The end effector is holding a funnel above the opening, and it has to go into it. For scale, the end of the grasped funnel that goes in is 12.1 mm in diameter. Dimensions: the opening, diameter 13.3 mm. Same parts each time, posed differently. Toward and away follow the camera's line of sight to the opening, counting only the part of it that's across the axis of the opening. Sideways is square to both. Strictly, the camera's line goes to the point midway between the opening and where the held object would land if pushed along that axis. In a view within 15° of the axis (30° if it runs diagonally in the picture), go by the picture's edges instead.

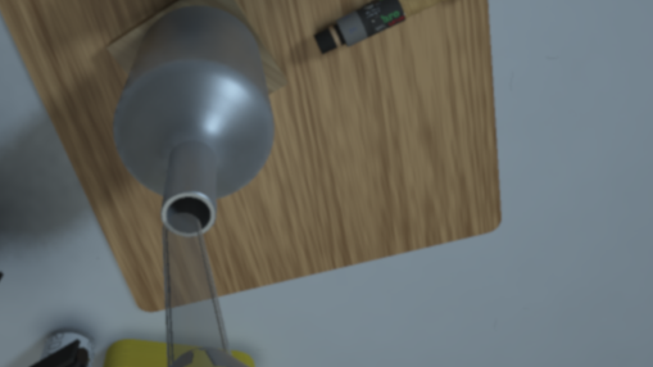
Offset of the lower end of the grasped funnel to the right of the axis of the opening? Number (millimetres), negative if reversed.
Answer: -1.6

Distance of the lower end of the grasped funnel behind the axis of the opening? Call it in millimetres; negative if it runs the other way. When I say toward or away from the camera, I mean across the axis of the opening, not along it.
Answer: -11.4

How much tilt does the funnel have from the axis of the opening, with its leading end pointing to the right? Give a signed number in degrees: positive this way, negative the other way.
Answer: -8

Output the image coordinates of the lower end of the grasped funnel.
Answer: (181, 229)

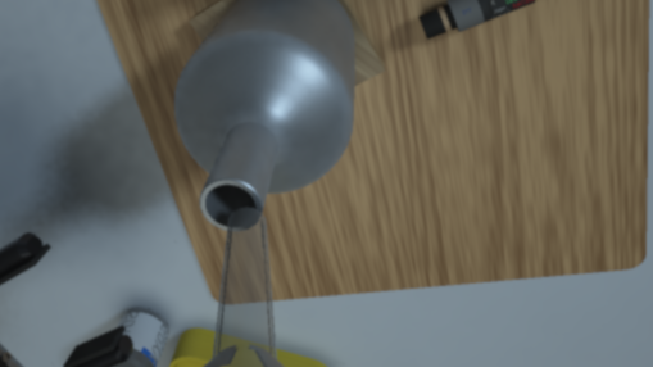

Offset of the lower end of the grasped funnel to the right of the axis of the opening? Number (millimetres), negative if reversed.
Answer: 5.3

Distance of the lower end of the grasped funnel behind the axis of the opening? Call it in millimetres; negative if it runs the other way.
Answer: 2.4

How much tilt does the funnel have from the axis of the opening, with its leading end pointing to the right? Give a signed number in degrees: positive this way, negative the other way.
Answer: -9

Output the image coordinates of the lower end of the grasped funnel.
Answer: (247, 223)

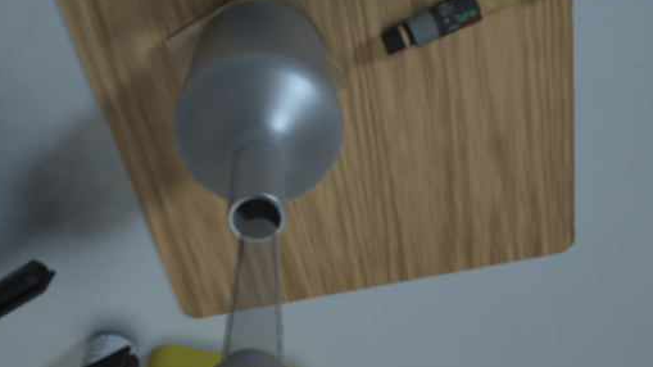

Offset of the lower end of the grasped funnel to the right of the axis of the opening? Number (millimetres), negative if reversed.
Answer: 0.6

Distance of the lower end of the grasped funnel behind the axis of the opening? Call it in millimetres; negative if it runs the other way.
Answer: -1.9

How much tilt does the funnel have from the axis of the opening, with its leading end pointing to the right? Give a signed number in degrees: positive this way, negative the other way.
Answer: 1

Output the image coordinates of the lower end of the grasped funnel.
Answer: (259, 234)

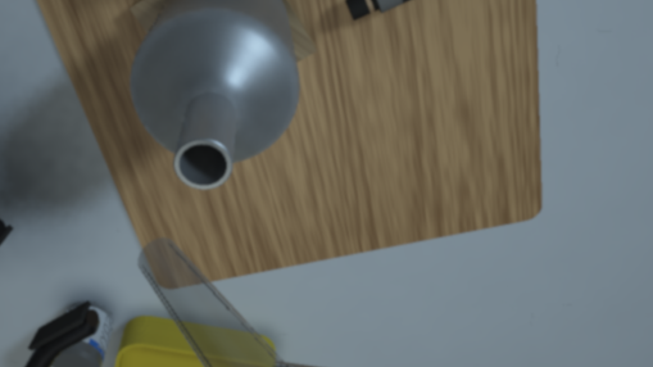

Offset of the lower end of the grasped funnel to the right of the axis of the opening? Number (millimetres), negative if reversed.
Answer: -6.8

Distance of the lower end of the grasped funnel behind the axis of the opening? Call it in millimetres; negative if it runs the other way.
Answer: 8.9

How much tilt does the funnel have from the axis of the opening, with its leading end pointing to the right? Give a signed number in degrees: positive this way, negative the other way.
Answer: -33

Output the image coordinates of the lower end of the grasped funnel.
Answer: (157, 255)

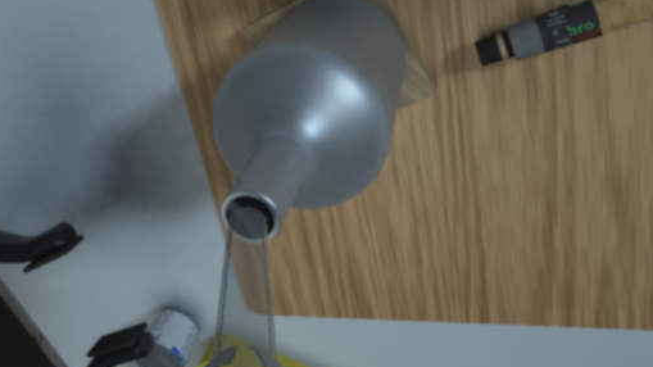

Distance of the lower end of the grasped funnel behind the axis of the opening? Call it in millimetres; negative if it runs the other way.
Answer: 0.5

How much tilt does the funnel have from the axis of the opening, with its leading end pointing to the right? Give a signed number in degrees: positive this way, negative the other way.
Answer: -16

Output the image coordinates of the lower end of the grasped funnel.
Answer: (247, 223)

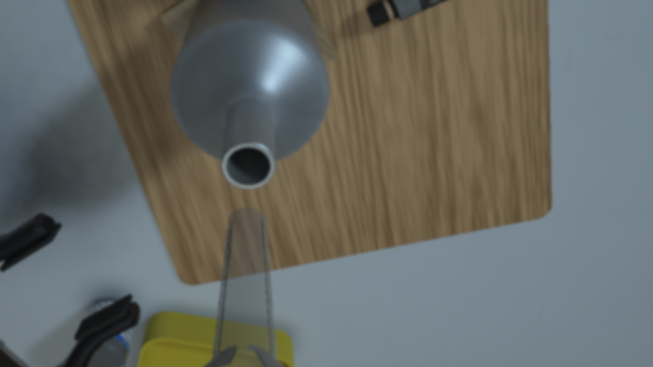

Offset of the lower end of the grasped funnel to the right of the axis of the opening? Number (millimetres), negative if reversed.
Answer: 0.0

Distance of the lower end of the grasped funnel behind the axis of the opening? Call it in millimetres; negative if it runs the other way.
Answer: 0.0

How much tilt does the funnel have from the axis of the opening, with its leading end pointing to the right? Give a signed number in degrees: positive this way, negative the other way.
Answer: 0

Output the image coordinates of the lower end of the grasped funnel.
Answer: (247, 223)

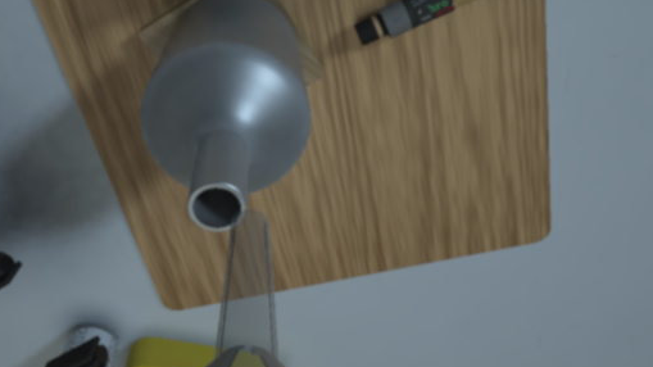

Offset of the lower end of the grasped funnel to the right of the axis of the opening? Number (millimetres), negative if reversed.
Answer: 9.0

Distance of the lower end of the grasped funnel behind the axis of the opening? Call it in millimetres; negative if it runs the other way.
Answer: -2.8

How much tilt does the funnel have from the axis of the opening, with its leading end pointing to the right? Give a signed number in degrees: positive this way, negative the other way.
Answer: 1

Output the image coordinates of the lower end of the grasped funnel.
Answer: (250, 225)

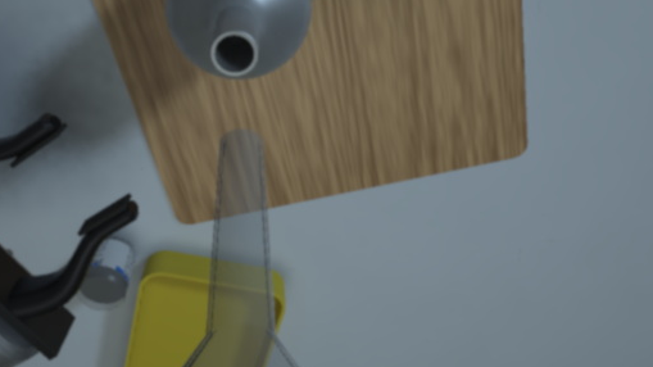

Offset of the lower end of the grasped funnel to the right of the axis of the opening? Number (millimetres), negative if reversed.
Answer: 3.6

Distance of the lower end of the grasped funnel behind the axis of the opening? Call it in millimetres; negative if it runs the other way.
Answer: -2.7

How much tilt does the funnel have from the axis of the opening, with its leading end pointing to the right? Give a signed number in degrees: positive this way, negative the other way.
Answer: -2

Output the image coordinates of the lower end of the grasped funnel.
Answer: (241, 143)
